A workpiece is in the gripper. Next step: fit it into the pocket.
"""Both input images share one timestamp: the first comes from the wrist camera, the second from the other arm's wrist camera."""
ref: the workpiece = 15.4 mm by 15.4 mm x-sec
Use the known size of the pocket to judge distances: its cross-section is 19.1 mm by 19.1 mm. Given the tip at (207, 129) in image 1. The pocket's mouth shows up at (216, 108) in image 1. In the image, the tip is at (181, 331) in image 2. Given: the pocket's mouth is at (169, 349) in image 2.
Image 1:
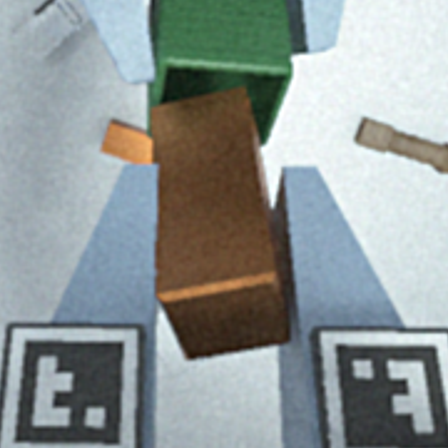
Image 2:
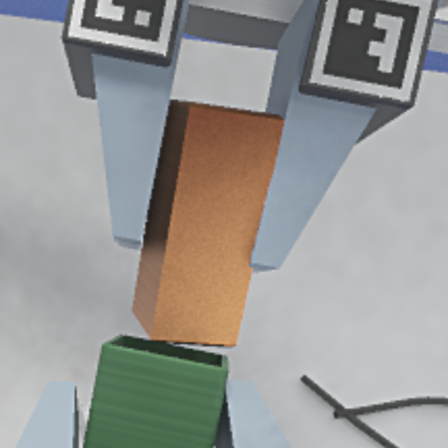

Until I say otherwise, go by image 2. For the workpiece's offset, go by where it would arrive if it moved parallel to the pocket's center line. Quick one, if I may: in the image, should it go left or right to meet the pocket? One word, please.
left
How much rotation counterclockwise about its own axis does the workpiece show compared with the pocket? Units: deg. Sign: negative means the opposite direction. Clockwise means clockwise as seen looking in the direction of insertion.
+22
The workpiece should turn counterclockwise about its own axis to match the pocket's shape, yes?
no
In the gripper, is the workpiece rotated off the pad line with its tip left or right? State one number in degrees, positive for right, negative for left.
+2
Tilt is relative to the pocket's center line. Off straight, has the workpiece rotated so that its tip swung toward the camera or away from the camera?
Away from the camera
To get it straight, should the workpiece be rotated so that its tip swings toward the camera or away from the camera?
Toward the camera
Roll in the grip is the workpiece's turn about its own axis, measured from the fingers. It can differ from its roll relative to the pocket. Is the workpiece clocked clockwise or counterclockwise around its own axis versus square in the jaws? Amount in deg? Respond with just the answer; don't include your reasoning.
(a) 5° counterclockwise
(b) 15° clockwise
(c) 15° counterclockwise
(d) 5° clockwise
c
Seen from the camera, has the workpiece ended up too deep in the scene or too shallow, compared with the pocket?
Too deep
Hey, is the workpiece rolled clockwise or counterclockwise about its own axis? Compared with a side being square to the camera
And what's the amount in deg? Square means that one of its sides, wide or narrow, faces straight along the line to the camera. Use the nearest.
counterclockwise, 19°
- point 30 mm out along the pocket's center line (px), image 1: (223, 270)
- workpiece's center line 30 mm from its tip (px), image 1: (222, 271)
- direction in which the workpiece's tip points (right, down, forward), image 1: [-0.02, -0.67, 0.74]
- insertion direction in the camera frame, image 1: [0.01, -0.82, 0.58]
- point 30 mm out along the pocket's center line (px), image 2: (202, 181)
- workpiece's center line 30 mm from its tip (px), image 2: (212, 161)
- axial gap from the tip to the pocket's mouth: 3.5 mm
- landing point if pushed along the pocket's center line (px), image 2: (177, 350)
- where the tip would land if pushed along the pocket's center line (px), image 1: (207, 112)
